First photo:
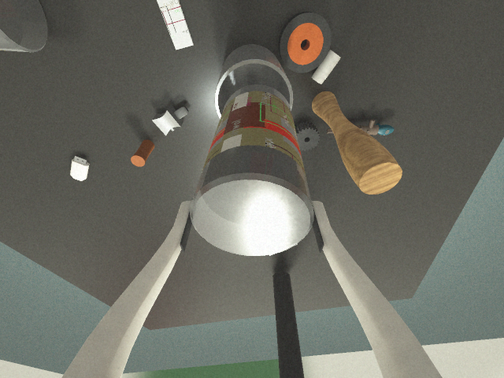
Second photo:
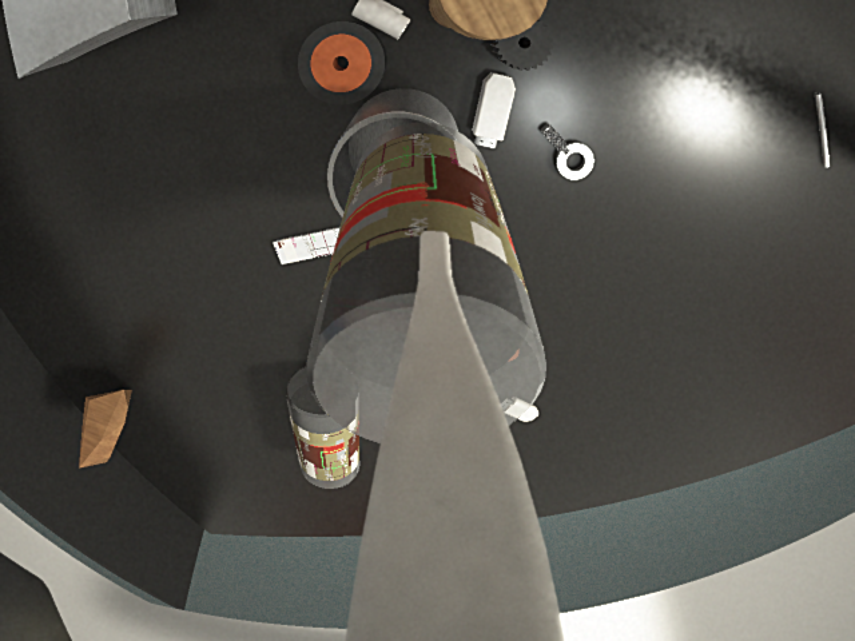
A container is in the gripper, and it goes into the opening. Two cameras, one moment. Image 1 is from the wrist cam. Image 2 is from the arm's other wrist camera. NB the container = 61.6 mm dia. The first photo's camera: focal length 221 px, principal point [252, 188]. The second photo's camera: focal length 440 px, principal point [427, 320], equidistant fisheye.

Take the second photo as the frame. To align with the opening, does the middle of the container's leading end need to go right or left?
Left
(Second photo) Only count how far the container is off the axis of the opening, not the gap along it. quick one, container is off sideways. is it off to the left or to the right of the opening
to the right
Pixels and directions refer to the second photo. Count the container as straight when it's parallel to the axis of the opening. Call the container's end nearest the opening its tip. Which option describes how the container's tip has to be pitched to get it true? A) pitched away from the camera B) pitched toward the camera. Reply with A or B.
A
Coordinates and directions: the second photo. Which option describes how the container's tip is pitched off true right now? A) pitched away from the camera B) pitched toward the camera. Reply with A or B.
B
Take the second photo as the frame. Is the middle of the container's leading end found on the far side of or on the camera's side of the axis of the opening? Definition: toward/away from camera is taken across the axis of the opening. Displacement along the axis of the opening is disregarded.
Camera's side
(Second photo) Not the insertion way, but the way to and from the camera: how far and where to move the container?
3 mm farther from the camera
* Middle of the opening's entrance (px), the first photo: [254, 103]
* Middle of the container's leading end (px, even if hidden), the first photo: [257, 120]
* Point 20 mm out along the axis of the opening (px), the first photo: [254, 112]
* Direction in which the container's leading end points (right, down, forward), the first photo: [0.04, -0.67, 0.74]
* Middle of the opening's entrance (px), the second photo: [397, 181]
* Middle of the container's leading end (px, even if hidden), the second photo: [421, 183]
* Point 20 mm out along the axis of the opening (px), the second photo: [395, 197]
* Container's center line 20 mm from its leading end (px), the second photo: [422, 203]
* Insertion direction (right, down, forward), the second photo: [-0.01, -0.63, 0.78]
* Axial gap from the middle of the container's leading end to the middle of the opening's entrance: 0.008 m
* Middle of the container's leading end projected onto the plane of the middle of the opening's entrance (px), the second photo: [421, 177]
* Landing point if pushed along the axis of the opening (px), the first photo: [256, 116]
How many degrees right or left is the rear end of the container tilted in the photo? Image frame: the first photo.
4.1° left.
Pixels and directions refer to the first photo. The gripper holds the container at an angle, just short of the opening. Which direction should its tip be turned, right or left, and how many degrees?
Left, 4.1 degrees
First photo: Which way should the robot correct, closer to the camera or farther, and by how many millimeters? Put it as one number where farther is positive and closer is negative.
-12 mm
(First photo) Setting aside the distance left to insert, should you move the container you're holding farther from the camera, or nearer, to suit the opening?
Nearer
